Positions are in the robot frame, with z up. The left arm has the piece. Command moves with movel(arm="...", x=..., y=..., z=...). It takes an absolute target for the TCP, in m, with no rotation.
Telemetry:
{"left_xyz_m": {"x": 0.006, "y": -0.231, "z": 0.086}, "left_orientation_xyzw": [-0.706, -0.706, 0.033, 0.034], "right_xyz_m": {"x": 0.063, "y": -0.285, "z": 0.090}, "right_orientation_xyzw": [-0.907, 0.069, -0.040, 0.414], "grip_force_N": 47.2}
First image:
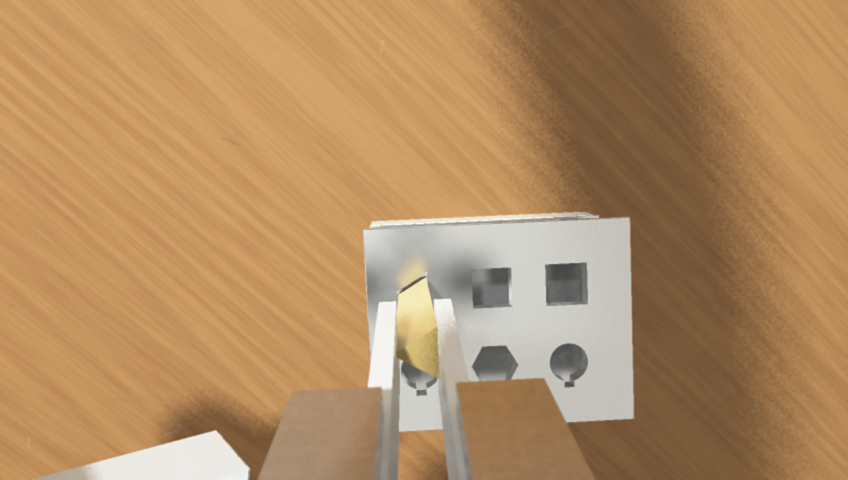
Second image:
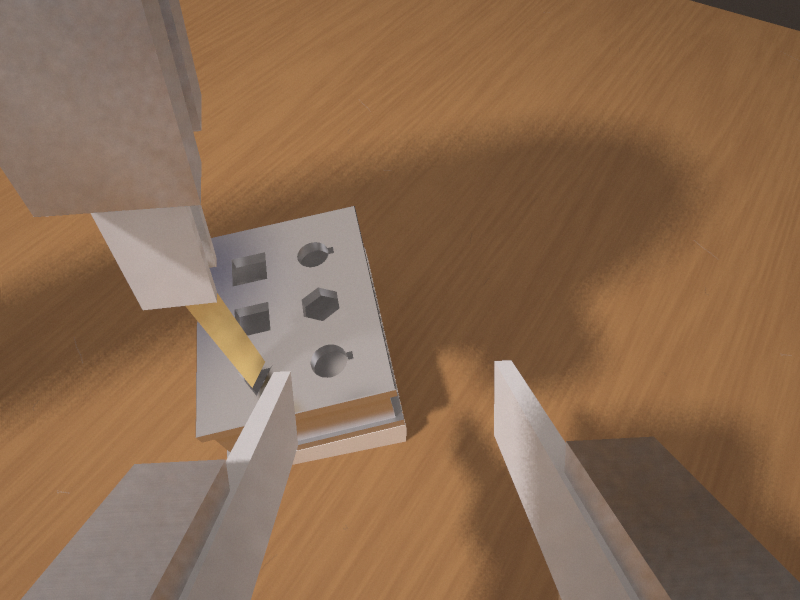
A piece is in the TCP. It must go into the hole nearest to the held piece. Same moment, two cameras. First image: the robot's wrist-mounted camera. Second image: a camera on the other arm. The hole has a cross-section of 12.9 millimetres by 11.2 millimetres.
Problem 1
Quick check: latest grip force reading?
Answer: 47.2 N
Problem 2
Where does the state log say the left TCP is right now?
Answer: {"x": 0.006, "y": -0.231, "z": 0.086}
